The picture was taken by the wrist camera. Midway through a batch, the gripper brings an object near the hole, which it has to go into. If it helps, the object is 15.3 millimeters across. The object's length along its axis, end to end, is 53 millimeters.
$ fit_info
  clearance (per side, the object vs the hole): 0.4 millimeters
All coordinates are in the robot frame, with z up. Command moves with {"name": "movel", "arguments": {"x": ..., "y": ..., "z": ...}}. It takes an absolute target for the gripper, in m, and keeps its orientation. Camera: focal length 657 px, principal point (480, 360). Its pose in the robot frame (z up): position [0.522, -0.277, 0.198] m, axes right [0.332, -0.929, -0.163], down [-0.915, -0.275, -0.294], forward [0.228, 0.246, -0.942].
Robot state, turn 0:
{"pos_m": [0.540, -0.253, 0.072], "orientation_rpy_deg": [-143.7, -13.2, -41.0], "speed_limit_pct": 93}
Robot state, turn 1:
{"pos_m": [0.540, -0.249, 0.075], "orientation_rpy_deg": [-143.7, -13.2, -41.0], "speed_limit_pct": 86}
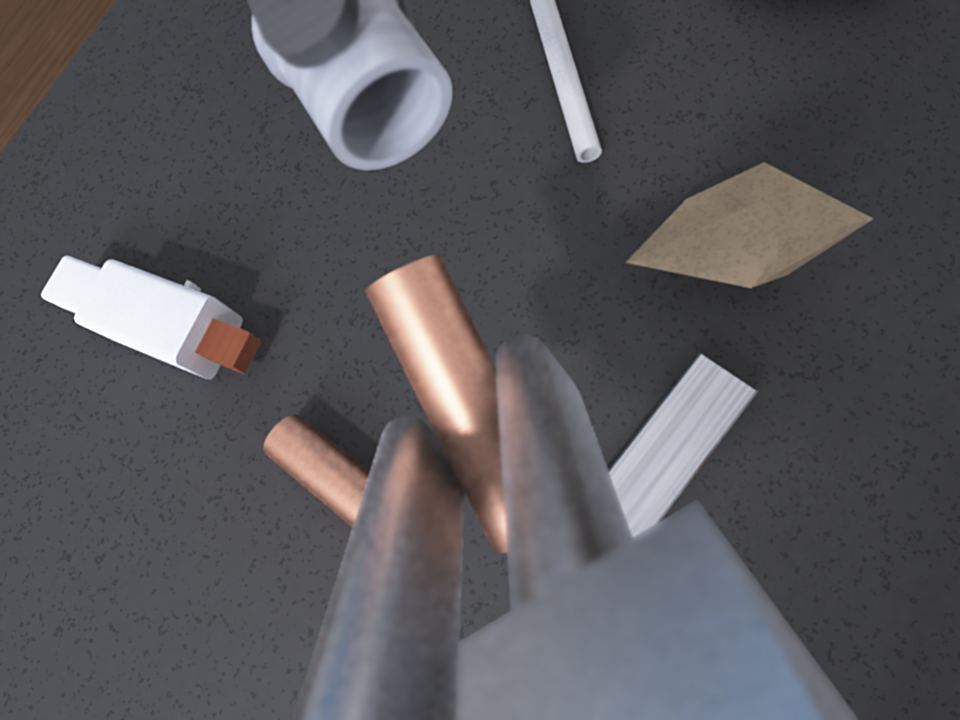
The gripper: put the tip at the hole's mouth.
{"name": "movel", "arguments": {"x": 0.552, "y": -0.252, "z": 0.106}}

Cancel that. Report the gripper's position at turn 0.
[0.540, -0.253, 0.072]

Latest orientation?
[-143.7, -13.2, -41.0]

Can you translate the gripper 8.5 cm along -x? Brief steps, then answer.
Now at [0.540, -0.249, 0.075]
Move by [-0.085, 0.000, 0.000]
x: 0.540 - 0.085 = 0.455
y: -0.249 + 0.000 = -0.249
z: 0.075 + 0.000 = 0.075
=> {"name": "movel", "arguments": {"x": 0.455, "y": -0.249, "z": 0.075}}
